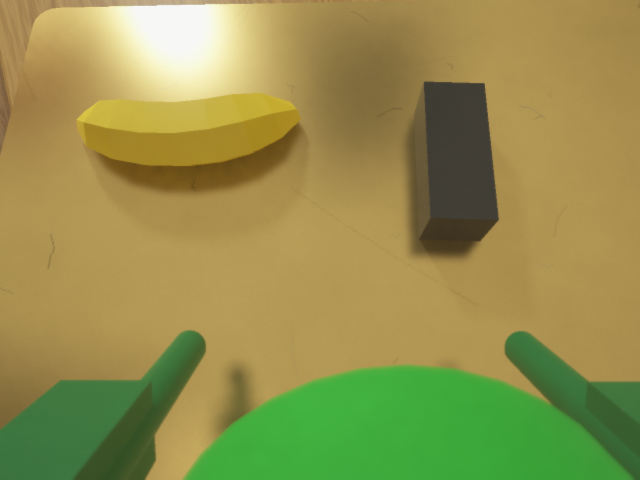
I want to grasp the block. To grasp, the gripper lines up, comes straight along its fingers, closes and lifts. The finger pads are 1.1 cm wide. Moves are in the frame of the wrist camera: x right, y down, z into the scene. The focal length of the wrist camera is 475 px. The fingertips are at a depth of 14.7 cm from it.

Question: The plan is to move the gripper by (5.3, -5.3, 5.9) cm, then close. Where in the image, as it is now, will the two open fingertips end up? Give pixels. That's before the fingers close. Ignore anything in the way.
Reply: (361, 194) and (574, 194)

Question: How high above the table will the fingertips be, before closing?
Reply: 0.7 cm

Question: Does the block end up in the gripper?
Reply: Yes.

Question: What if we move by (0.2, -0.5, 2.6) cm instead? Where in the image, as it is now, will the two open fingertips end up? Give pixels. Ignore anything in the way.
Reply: (228, 317) and (481, 317)

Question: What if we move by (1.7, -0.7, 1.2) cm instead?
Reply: (265, 318) and (541, 318)

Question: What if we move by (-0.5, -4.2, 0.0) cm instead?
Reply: (190, 211) and (488, 212)

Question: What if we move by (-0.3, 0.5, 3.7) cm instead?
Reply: (222, 336) and (460, 337)

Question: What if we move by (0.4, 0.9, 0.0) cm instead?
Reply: (217, 376) and (515, 377)

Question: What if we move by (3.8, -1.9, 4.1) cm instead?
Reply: (325, 274) and (558, 274)
